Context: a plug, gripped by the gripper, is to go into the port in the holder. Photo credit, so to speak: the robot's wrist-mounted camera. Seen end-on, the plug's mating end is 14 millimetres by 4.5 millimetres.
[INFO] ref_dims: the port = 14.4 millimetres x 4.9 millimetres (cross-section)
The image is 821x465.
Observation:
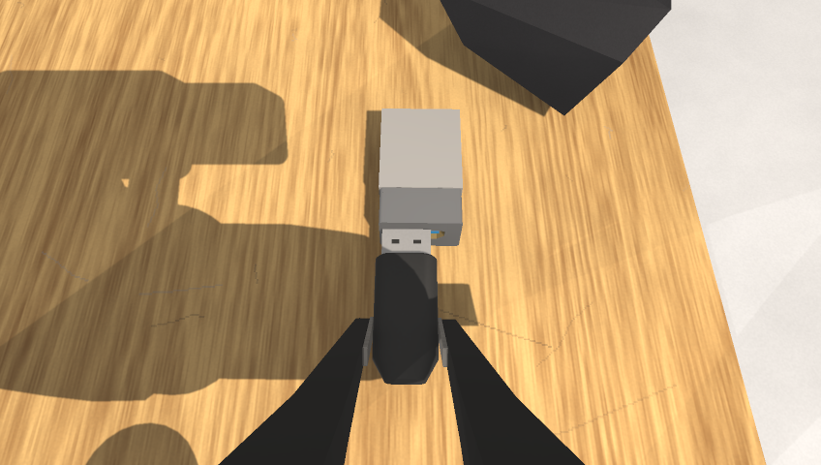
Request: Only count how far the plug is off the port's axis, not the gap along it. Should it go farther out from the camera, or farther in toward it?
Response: Farther out from the camera, 2.0 mm.
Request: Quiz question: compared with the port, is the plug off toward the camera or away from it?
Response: Toward it
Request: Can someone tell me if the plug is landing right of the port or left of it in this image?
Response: It's landing left of it.
